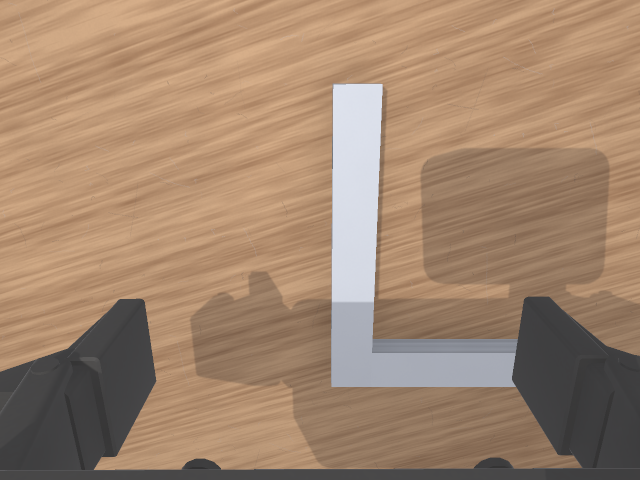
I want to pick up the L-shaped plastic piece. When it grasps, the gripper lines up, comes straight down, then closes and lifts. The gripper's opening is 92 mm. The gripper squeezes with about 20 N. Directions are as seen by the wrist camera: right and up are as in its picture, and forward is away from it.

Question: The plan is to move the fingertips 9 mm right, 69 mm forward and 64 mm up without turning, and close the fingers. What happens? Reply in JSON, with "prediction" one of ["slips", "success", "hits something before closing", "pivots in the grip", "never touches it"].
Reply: {"prediction": "success"}

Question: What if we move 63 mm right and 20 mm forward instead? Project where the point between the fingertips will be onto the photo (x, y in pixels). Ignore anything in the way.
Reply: (546, 326)

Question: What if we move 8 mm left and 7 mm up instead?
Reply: (302, 314)

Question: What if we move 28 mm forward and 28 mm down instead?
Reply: (331, 412)

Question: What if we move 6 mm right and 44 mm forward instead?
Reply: (346, 313)

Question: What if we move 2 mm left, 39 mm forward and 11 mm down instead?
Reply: (323, 348)

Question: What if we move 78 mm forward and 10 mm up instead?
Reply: (328, 276)

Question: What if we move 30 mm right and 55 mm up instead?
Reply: (453, 121)

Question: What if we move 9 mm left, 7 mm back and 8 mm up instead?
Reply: (295, 313)
